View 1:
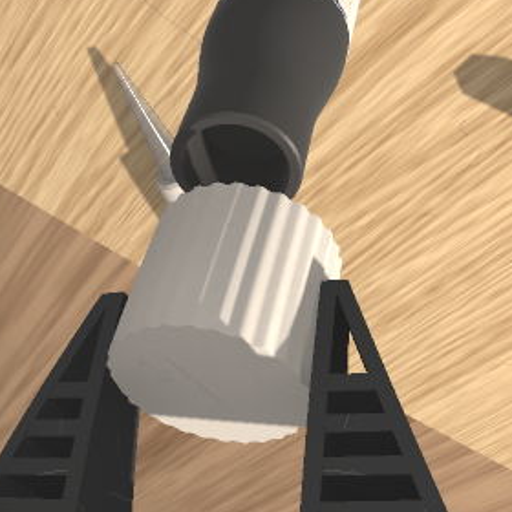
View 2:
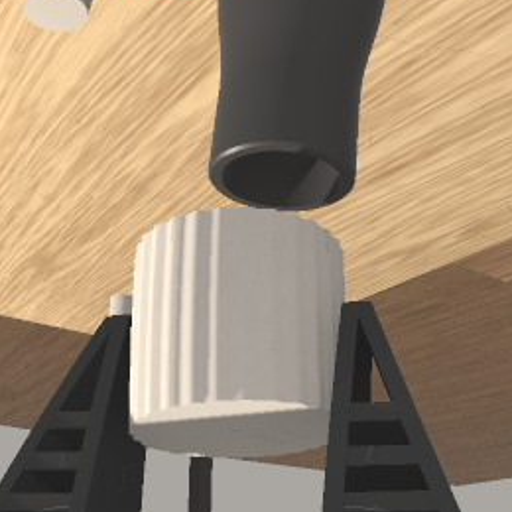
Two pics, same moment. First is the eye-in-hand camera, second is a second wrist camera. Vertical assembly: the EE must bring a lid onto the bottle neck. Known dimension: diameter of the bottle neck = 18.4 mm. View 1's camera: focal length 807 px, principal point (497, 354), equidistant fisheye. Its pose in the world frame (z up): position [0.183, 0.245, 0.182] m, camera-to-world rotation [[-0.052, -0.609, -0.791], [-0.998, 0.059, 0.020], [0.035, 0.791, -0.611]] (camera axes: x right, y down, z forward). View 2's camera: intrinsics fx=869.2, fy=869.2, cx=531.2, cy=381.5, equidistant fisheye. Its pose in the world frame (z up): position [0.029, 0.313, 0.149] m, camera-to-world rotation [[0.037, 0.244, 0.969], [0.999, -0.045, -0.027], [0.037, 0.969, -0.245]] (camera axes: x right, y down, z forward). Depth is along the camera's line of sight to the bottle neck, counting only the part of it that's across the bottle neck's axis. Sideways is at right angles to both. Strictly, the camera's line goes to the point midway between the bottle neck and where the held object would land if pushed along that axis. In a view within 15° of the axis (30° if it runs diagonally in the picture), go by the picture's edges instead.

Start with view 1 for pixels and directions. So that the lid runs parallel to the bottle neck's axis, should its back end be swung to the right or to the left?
Right
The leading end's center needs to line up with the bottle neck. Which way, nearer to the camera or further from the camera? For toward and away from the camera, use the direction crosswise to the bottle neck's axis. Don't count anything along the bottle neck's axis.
Nearer
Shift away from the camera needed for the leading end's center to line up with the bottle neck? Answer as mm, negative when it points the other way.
-2.4
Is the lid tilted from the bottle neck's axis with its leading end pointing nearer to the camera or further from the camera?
Nearer
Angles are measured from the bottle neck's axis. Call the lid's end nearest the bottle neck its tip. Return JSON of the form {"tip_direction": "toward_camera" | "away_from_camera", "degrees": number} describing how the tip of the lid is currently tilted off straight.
{"tip_direction": "toward_camera", "degrees": 4}
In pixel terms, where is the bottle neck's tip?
(234, 169)
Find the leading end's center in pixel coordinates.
(248, 252)
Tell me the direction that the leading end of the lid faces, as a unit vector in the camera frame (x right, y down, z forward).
[0.04, -0.82, 0.57]
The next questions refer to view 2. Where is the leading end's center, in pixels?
(239, 257)
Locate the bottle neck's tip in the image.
(281, 180)
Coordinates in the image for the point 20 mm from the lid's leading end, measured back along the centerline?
(239, 428)
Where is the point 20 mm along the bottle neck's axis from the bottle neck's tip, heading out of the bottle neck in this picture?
(270, 336)
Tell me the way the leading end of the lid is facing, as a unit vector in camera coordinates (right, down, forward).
[-0.11, -0.95, 0.29]
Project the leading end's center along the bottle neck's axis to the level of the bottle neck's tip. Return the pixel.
(247, 167)
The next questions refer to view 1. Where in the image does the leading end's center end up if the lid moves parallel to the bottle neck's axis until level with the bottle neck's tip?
(263, 190)
